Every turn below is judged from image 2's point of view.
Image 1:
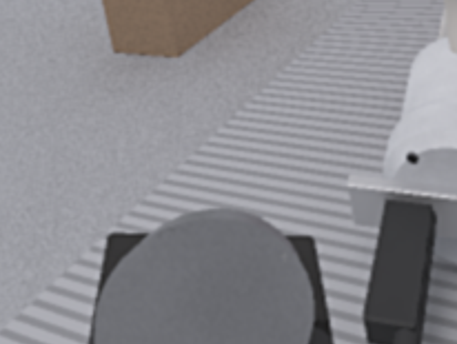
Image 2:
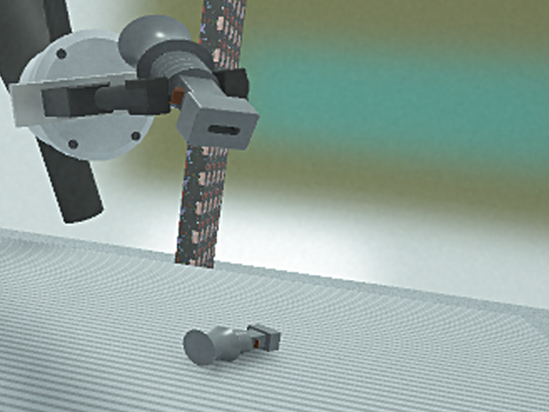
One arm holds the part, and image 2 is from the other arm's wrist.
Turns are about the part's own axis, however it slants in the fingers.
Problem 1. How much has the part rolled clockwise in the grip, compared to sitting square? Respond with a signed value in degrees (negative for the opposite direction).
13
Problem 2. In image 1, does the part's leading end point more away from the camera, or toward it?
Away
